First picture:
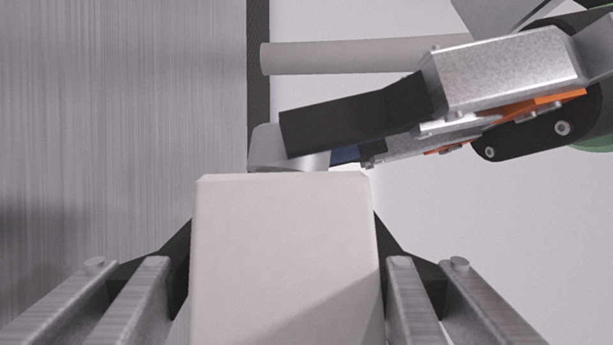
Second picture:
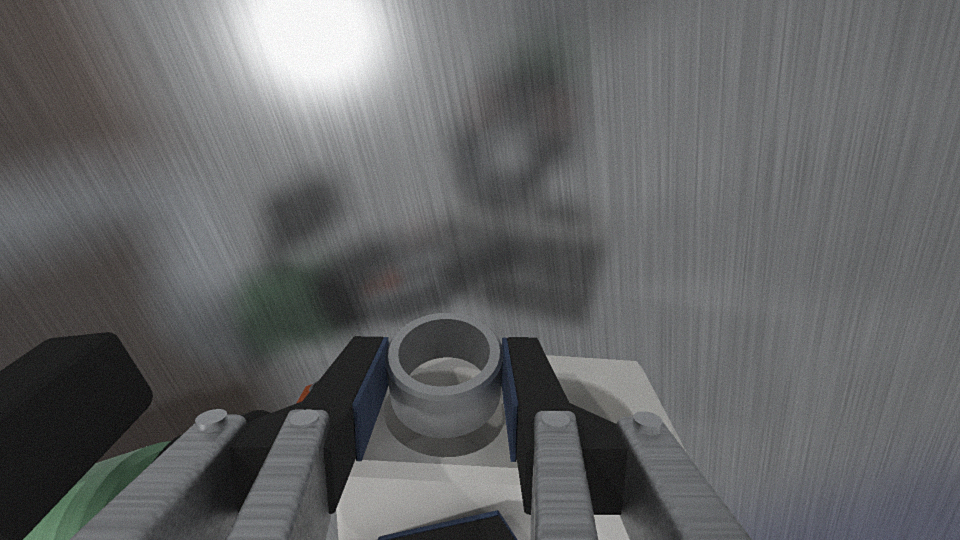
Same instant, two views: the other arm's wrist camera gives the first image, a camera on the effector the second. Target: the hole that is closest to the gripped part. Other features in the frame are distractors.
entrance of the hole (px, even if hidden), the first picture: (294, 186)
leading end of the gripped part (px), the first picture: (286, 175)

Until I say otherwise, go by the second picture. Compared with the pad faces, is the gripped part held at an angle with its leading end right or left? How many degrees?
0°
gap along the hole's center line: 4 mm

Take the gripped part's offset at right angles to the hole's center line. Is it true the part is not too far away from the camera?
No
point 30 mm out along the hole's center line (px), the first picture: (291, 107)
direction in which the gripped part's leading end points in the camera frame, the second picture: [-0.01, 0.81, 0.59]
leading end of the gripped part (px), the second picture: (446, 389)

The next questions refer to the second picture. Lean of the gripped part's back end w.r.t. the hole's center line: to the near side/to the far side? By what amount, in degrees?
near side, 10°
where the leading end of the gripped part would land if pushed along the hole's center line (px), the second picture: (445, 401)
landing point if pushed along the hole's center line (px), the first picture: (287, 186)
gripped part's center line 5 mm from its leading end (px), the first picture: (288, 161)
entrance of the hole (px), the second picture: (445, 408)
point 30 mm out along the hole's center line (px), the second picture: (452, 309)

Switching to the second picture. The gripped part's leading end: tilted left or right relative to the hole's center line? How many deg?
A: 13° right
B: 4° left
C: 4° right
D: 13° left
C

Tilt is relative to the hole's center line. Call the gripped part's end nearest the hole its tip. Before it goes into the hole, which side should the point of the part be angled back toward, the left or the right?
It should be angled back toward the left.
